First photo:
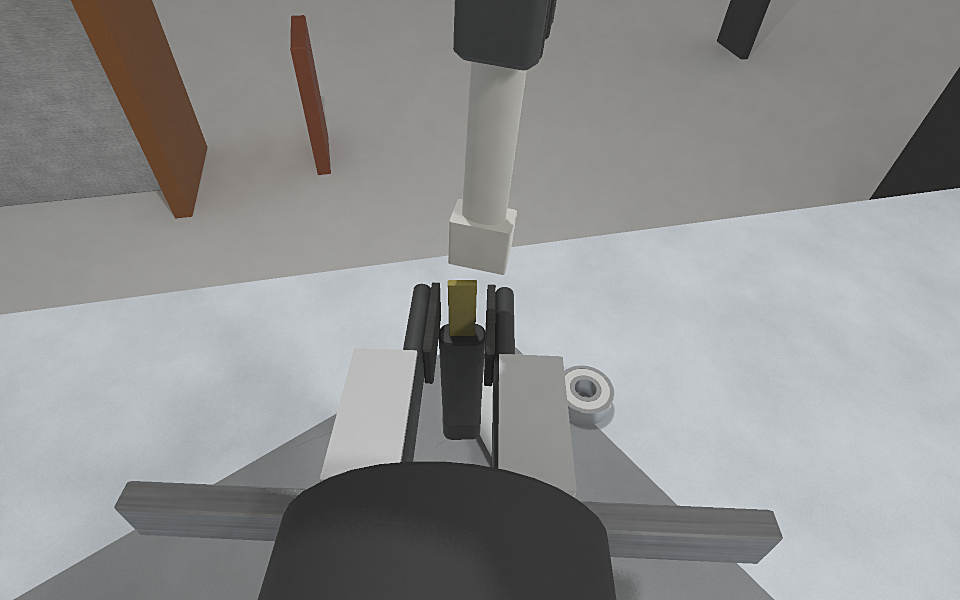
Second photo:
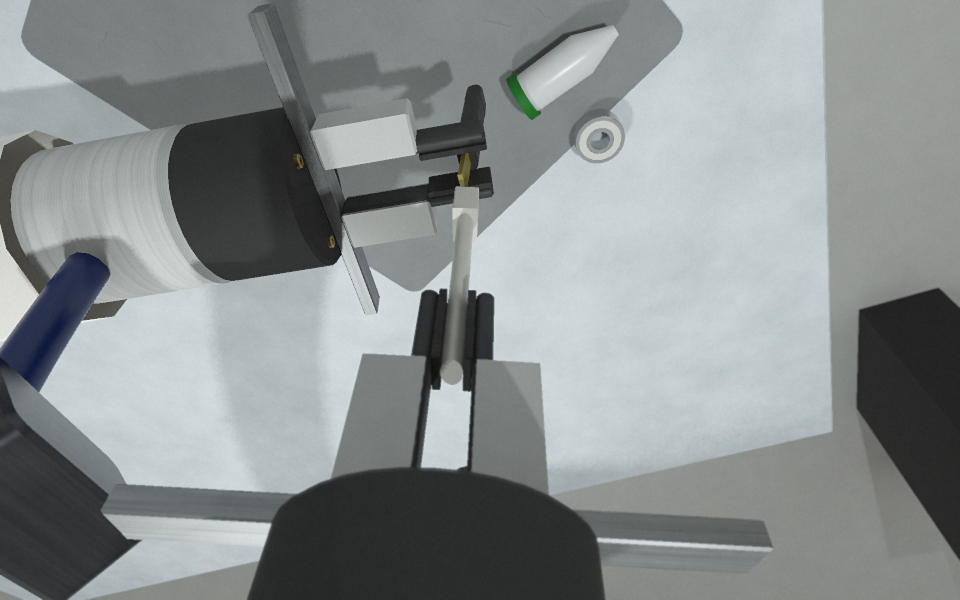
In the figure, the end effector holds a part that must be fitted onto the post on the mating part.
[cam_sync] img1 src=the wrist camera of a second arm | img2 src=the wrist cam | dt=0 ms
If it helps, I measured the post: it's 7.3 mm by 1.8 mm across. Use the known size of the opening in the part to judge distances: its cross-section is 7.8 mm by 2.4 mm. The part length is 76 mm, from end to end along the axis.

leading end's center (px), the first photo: (479, 258)
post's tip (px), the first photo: (462, 282)
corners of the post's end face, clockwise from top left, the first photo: (447, 280), (476, 280), (477, 285), (447, 285)
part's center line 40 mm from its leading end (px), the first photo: (494, 102)
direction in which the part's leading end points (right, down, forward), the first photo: [-0.06, 0.65, 0.76]
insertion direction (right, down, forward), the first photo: [-0.02, 0.64, 0.77]
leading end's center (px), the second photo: (466, 203)
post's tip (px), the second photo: (462, 183)
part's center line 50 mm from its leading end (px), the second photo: (458, 301)
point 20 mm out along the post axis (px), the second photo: (457, 213)
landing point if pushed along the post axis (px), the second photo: (468, 193)
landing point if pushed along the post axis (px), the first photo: (478, 278)
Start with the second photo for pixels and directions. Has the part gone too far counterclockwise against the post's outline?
No
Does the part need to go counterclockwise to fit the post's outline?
Yes
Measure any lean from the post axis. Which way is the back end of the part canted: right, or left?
It's canted right.
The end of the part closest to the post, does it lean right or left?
It leans left.
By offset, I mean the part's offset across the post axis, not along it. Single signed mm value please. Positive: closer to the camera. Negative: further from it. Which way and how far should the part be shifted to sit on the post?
3.3
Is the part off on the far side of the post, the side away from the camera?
Yes
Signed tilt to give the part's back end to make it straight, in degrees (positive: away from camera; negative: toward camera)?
-2°
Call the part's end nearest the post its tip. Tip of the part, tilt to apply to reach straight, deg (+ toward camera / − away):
-2°
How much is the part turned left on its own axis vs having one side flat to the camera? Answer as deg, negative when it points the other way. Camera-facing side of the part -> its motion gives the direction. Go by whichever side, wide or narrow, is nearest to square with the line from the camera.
+4
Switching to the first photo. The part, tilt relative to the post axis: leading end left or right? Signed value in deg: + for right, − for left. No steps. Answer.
-2
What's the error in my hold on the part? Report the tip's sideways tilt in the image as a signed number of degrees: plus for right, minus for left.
-2°
